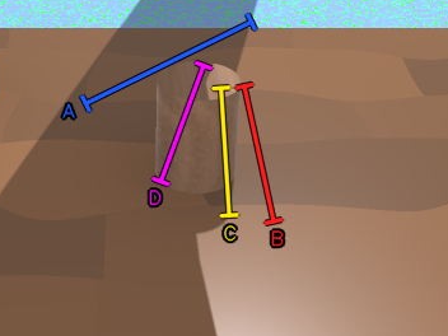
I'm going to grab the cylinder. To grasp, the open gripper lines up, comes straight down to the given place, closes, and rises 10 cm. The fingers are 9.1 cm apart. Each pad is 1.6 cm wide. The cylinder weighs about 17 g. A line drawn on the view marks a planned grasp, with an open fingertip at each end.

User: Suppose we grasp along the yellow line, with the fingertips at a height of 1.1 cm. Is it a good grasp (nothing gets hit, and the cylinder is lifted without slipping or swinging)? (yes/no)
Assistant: yes
